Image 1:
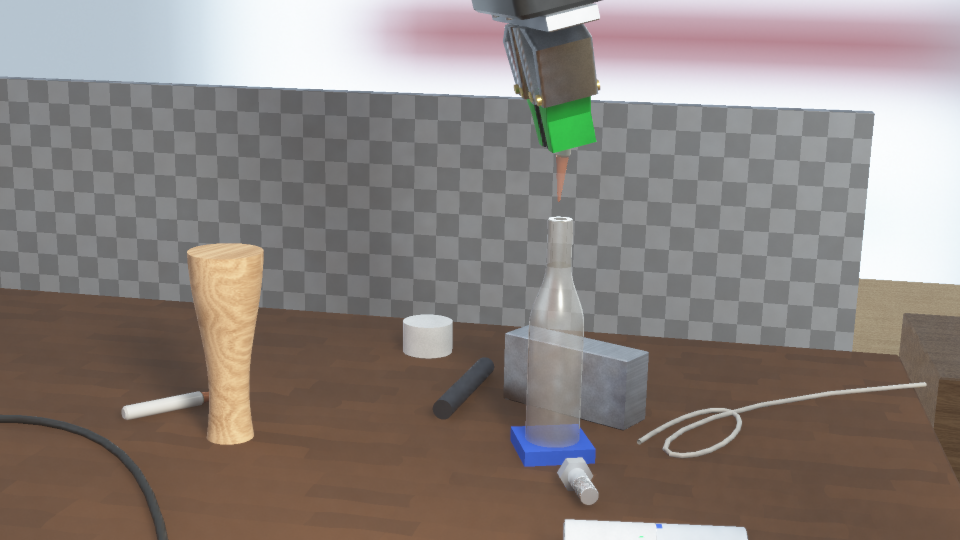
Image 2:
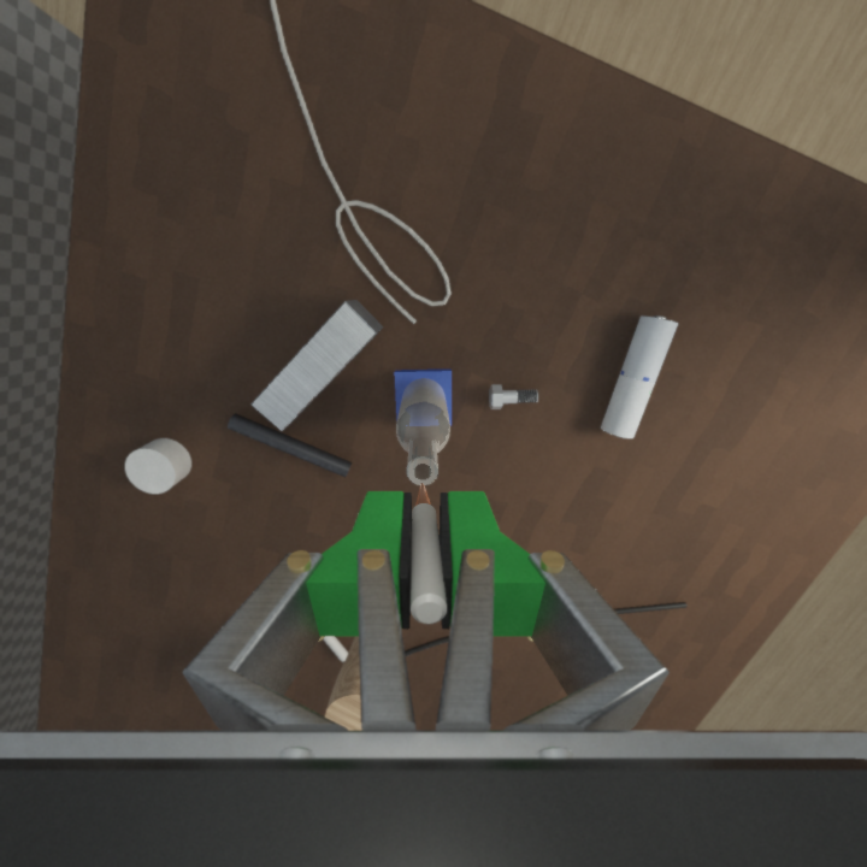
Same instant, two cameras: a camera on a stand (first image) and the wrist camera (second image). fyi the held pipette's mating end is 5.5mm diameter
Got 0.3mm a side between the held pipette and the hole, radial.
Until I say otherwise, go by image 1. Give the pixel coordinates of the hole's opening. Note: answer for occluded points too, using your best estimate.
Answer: (560, 218)
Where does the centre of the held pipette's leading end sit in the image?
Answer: (558, 201)
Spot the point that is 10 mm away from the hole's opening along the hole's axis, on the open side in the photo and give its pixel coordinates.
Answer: (561, 196)
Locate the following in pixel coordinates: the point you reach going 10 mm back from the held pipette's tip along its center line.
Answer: (560, 178)
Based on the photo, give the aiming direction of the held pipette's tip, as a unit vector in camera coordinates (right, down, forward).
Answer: [-0.06, 0.97, 0.25]
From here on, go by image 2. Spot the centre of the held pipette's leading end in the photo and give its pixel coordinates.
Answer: (422, 484)
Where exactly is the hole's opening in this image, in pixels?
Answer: (422, 471)
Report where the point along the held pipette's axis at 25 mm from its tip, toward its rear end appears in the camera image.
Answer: (424, 522)
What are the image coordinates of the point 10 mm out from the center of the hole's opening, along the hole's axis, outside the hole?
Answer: (422, 484)
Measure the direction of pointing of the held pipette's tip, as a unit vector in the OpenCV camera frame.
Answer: [-0.03, -0.29, 0.96]
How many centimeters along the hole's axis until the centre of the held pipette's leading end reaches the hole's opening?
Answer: 0.77 cm
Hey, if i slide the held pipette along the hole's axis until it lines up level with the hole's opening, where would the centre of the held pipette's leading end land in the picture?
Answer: (422, 474)
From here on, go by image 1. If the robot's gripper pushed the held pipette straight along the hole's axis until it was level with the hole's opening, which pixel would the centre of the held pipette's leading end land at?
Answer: (558, 218)
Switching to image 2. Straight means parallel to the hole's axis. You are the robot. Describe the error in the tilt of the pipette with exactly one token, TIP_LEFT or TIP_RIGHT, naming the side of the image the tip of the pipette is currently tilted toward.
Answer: TIP_LEFT
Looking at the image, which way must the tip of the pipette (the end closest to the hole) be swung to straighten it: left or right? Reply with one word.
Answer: right
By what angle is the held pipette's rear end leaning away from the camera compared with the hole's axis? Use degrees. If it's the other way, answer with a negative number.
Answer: -2
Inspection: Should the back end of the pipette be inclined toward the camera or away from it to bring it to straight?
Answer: The back end should be inclined 2° away from the camera.
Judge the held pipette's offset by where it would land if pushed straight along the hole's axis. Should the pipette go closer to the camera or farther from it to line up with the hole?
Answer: Closer
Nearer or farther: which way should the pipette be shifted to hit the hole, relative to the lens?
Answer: Nearer
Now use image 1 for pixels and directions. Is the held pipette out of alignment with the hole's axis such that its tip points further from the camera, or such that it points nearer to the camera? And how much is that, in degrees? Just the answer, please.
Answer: 1° further
